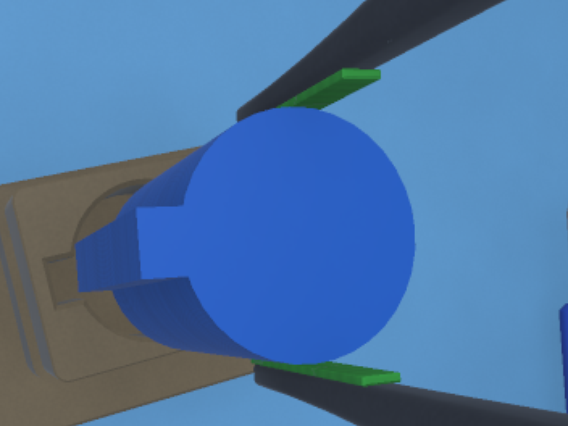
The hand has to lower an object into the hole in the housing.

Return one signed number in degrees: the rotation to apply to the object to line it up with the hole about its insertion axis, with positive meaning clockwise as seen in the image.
-10
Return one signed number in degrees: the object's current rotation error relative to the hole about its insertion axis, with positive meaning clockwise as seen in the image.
10
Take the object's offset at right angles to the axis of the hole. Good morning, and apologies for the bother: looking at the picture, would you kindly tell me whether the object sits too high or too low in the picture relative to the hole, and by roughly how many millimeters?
Too low, by 1.5 mm
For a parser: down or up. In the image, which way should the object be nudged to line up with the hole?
up
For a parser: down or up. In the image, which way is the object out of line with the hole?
down
